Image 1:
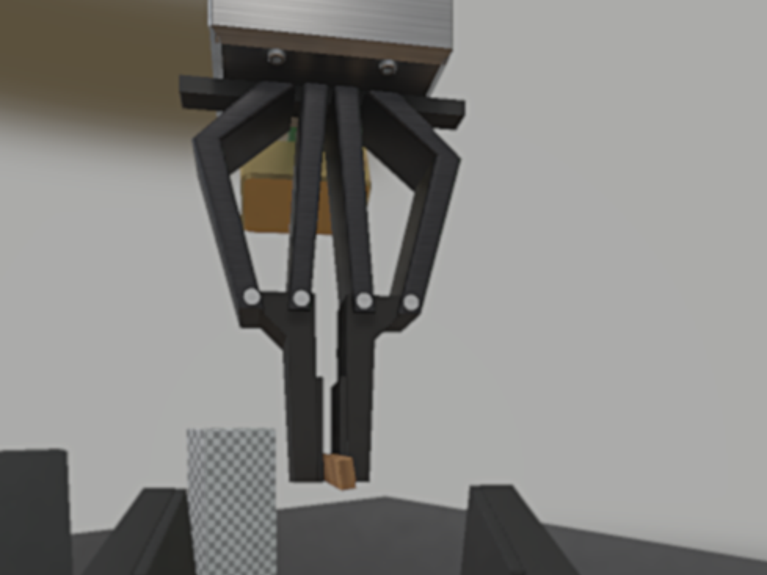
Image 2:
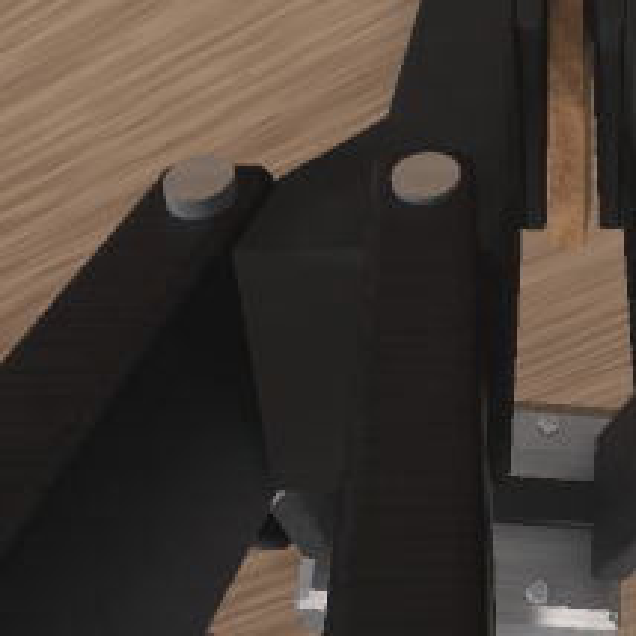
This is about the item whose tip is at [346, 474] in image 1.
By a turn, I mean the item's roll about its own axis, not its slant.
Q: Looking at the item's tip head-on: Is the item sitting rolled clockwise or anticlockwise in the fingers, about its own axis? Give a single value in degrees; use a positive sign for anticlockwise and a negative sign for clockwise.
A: +9

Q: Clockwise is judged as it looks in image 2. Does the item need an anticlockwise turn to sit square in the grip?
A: Yes
